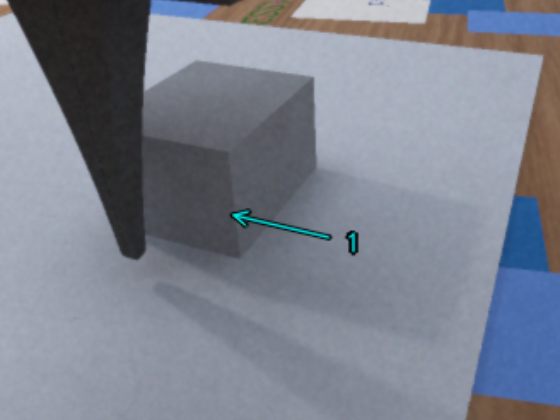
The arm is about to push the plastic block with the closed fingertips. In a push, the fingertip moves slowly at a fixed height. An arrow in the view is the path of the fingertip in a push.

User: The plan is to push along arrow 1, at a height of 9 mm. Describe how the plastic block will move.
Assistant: It slides, and turns clockwise by about 10° (seen from above).
